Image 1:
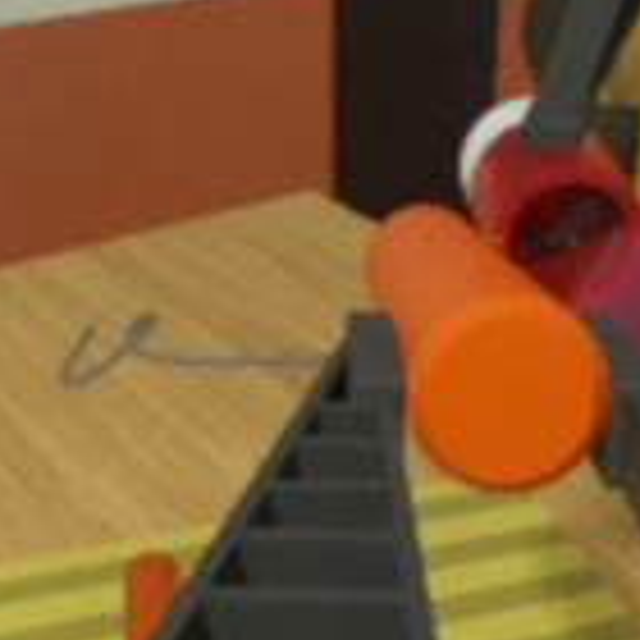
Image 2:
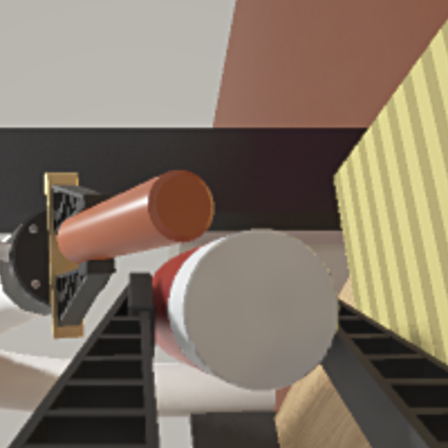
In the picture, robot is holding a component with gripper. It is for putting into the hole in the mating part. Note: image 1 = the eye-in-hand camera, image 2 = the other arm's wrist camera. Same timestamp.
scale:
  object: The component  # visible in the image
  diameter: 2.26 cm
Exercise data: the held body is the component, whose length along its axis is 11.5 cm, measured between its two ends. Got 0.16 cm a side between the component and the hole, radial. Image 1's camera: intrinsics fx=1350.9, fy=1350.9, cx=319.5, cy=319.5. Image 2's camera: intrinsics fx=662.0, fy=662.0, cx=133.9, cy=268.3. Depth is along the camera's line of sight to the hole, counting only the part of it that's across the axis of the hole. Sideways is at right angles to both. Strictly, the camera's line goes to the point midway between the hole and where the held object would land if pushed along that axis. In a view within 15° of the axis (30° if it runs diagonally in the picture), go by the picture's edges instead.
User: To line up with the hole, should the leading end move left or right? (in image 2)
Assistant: Right

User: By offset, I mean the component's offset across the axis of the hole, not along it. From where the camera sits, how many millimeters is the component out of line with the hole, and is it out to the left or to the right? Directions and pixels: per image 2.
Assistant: 1.7 mm, to the left

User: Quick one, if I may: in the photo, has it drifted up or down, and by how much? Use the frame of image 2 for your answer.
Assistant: Up, 31.1 mm

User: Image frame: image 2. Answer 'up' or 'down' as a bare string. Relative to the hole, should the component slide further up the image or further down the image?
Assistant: down

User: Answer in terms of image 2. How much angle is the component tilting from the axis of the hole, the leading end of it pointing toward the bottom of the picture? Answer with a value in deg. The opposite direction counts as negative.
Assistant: 0

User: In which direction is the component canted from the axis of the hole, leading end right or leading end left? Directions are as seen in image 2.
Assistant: Right

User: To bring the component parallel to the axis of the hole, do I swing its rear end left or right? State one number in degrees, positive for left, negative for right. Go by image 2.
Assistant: -13
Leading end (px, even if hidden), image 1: [422, 264]
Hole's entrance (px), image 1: [570, 243]
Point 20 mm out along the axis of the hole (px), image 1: [589, 279]
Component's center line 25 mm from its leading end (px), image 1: [434, 282]
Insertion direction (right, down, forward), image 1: [-0.01, -0.39, 0.92]
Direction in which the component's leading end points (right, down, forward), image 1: [-0.01, -0.17, 0.99]
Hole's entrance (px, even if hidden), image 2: [200, 307]
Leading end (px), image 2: [184, 205]
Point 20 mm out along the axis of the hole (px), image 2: [185, 306]
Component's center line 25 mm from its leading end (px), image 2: [153, 215]
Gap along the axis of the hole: 14.1 mm
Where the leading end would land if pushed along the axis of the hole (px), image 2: [194, 198]
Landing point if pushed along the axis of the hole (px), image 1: [417, 239]

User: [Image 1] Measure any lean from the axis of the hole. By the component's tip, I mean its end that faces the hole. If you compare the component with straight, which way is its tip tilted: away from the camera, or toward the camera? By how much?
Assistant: Away from the camera, 12 degrees

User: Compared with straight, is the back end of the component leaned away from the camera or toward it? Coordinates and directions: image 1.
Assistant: Toward the camera
